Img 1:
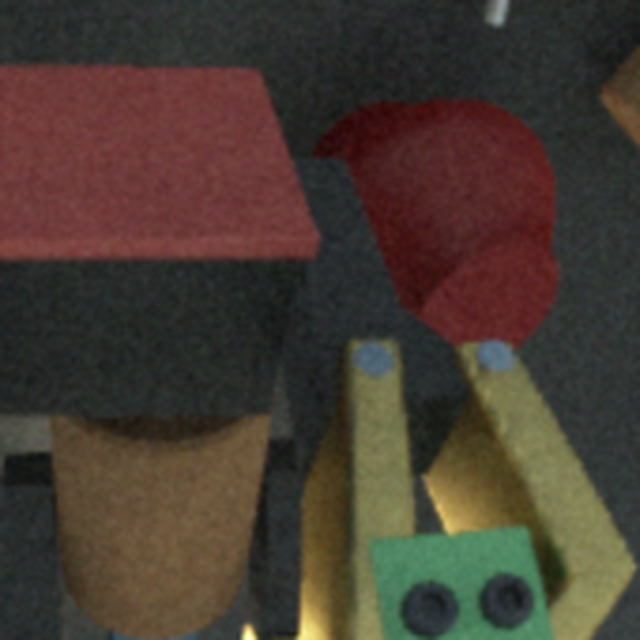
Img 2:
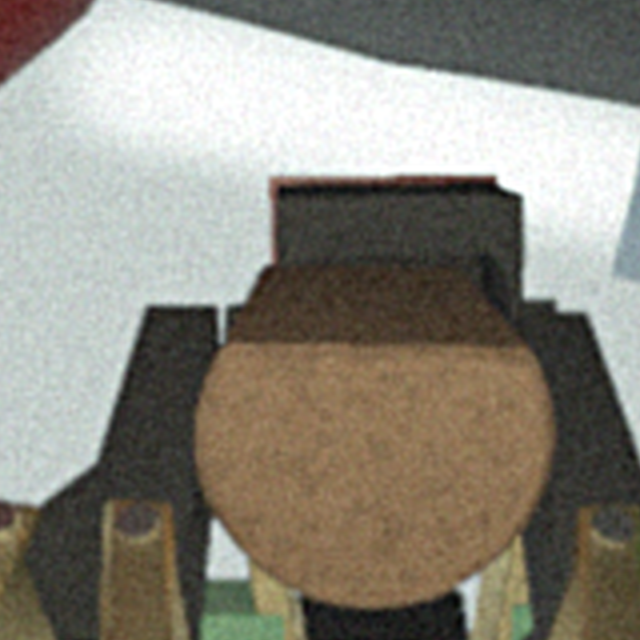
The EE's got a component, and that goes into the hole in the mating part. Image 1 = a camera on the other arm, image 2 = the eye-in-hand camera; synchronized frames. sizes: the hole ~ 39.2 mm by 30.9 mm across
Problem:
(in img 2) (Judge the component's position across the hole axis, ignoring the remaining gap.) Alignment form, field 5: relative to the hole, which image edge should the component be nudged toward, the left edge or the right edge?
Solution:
Right edge

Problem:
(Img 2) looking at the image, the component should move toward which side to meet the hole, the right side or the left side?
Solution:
the right side

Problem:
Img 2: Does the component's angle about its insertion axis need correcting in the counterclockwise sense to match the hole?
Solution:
Yes.

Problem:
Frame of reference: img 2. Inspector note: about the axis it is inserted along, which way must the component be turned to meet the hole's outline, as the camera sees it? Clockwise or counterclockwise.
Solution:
counterclockwise

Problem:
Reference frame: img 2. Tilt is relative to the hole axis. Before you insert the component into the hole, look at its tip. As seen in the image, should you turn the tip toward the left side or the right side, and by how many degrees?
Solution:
The left side, 2 degrees

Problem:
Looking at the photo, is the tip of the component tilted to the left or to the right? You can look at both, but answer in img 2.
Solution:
To the right.
